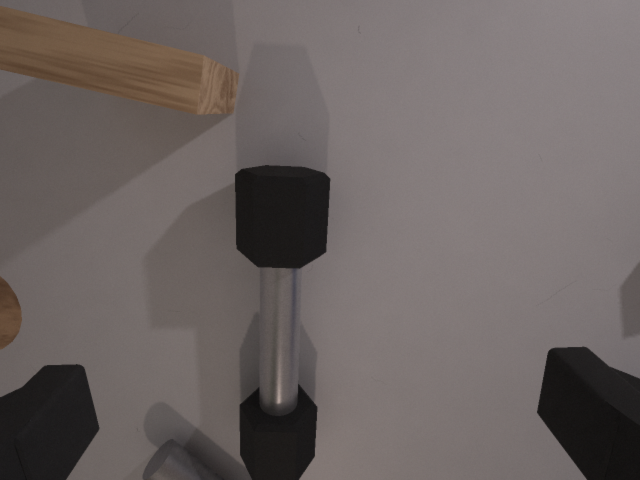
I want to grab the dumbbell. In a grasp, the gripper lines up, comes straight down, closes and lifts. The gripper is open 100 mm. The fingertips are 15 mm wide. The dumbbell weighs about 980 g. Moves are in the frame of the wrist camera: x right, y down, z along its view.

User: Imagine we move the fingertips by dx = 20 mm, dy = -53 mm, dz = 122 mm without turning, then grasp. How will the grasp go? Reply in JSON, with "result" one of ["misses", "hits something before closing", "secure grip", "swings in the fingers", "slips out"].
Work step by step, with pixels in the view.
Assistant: Open fingertips: (263, 205) and (451, 200)
Their height above the table: 24 mm
Way in: a finger hits the dumbbell at (253, 197).
Answer: {"result": "hits something before closing"}
